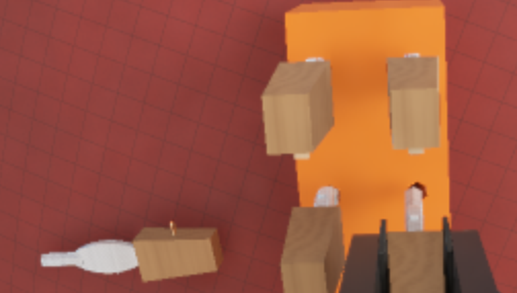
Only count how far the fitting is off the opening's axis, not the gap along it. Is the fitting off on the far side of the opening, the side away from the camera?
No

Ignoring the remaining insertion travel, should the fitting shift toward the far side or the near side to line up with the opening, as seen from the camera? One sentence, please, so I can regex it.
It should shift toward the far side.

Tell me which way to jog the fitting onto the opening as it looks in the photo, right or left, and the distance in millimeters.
Right, 1.0 millimeters

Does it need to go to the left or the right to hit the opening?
right

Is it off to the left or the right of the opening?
left
